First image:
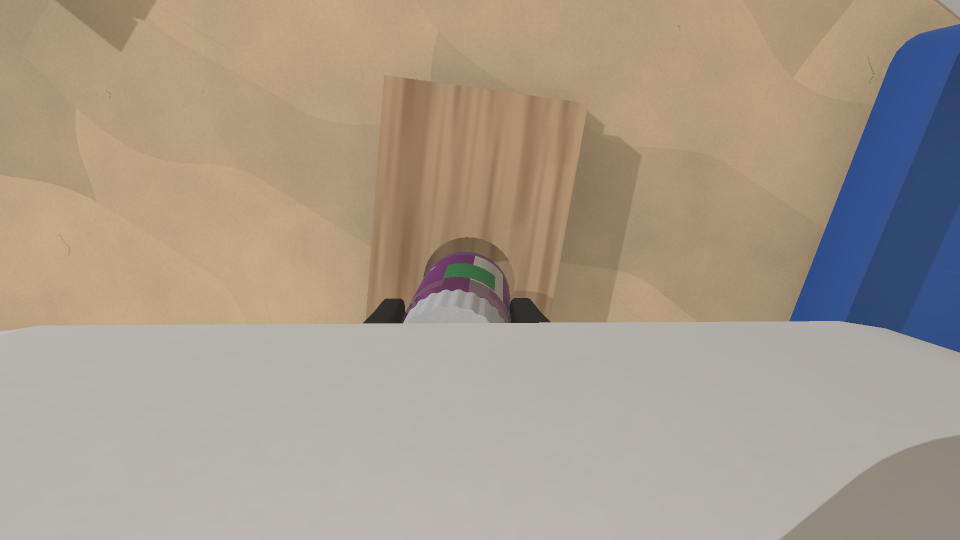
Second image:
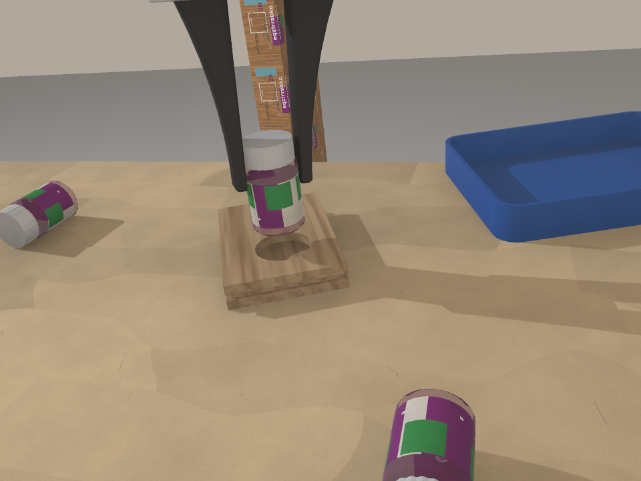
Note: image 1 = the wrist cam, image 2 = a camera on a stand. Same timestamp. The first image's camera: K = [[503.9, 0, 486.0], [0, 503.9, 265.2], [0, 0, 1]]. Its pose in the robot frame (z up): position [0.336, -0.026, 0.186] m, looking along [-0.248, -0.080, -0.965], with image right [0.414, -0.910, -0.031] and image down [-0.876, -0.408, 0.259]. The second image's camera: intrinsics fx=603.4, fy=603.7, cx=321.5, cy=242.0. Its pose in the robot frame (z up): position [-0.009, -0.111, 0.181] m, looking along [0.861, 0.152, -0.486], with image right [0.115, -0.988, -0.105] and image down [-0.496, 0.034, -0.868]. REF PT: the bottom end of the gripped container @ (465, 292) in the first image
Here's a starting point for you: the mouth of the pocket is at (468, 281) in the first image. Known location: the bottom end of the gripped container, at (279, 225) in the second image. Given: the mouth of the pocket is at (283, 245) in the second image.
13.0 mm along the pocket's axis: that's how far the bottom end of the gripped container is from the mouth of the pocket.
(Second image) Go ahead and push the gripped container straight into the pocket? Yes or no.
Yes. It's lined up and straight, so slide it straight in.
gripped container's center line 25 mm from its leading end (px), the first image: (459, 320)
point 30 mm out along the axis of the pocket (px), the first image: (462, 311)
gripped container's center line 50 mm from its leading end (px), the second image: (266, 140)
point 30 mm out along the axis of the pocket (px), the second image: (275, 198)
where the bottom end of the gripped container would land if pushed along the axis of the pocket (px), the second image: (282, 245)
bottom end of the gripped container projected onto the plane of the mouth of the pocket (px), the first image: (468, 281)
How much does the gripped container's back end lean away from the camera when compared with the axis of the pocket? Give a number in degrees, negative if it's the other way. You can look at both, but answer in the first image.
0
